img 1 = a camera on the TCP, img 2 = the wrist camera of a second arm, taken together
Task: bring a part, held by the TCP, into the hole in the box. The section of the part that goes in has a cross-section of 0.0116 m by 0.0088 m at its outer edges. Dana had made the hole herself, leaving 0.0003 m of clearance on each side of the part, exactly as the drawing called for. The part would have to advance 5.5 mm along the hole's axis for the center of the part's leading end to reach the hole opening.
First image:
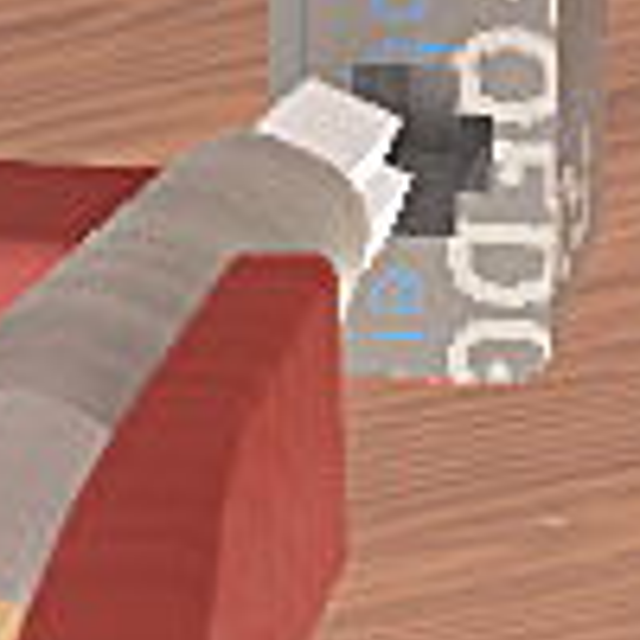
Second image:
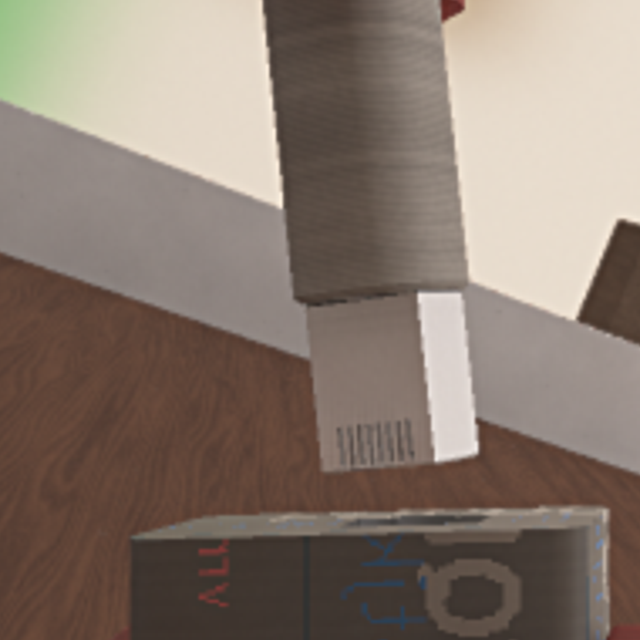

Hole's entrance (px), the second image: (416, 521)
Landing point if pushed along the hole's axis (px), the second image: (401, 526)

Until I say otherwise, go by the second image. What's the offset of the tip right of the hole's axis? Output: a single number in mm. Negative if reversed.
-1.3

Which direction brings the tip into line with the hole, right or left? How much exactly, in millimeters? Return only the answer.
Right, 1.3 mm

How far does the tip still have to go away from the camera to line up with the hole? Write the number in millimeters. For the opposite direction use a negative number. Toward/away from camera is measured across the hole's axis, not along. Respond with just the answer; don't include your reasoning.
4.1
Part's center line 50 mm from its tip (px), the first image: (46, 474)

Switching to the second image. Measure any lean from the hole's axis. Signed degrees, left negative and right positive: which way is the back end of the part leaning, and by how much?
-6°
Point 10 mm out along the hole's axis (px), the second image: (416, 412)
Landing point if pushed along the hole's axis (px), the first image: (341, 144)
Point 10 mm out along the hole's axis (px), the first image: (371, 208)
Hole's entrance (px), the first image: (405, 150)

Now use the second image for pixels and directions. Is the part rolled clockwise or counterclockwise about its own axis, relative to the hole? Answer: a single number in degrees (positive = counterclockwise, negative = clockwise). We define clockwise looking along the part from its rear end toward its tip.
-21

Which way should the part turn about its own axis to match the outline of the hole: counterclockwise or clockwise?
Counterclockwise
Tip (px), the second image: (401, 464)
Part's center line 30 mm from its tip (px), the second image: (366, 130)
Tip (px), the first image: (321, 175)

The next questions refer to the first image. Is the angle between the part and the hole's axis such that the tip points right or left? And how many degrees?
0°
